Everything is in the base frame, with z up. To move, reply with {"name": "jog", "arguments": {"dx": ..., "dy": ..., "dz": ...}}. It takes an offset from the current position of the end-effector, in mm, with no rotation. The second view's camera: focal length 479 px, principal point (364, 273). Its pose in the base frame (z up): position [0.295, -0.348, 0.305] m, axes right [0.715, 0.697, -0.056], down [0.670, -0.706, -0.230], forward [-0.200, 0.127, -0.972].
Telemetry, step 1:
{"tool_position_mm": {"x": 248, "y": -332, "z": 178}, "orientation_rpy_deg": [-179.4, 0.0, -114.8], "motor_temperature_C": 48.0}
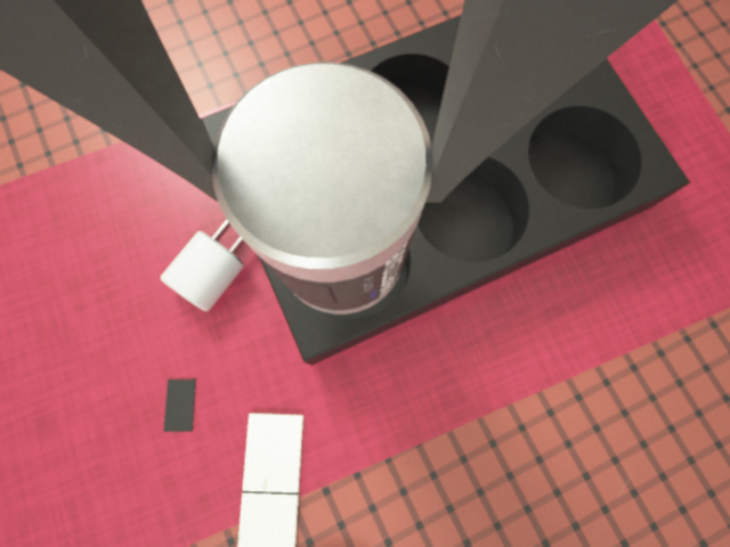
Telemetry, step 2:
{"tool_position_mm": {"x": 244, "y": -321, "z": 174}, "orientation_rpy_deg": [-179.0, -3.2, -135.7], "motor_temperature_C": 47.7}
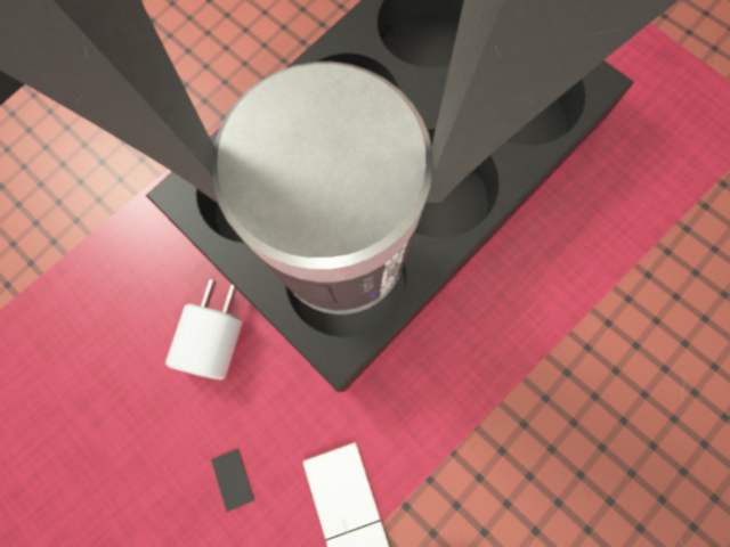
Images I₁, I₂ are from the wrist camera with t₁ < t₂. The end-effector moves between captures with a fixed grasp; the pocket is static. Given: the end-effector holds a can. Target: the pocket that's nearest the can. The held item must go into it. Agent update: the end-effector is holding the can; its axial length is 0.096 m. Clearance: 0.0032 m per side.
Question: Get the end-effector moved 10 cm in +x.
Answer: {"name": "jog", "arguments": {"dx": 100, "dy": 0, "dz": 0}}
